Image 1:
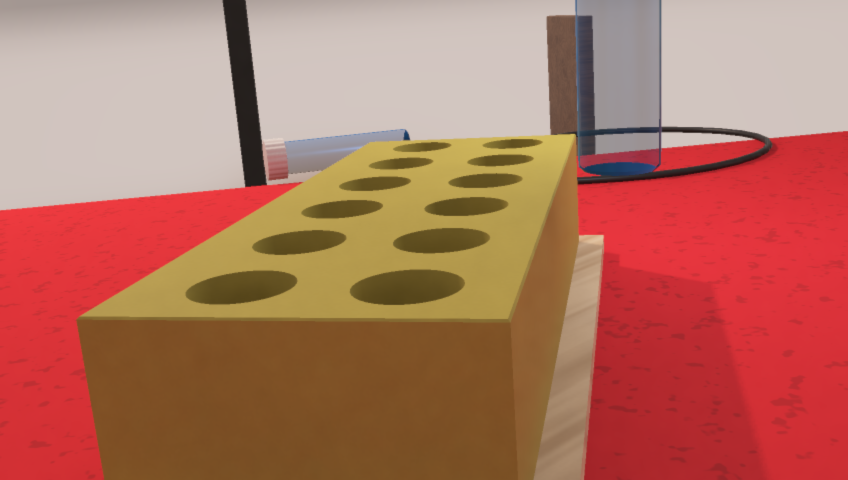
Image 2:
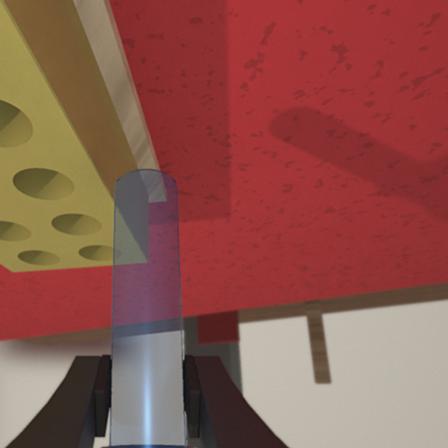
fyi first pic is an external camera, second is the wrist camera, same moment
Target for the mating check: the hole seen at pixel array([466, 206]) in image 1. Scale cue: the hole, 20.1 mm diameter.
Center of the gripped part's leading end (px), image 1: (619, 168)
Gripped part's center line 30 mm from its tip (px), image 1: (618, 36)
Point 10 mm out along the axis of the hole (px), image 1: (463, 164)
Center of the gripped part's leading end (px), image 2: (145, 184)
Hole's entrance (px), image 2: (44, 185)
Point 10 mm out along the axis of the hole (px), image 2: (41, 212)
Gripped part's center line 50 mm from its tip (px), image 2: (147, 352)
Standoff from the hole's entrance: 7.1 mm
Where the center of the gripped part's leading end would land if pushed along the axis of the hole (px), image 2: (145, 164)
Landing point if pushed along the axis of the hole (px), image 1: (619, 198)

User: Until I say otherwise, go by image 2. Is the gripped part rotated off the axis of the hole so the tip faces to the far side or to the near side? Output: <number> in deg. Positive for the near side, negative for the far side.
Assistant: 0

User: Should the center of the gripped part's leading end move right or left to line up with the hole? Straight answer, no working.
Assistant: Left

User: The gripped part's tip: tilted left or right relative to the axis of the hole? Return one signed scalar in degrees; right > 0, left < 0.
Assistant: 0
